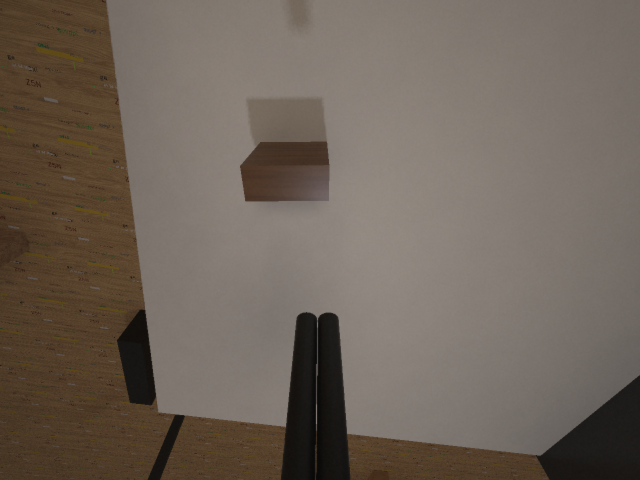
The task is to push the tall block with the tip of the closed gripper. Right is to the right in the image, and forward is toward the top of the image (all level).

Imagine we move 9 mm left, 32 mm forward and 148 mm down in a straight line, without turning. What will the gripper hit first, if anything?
Nothing
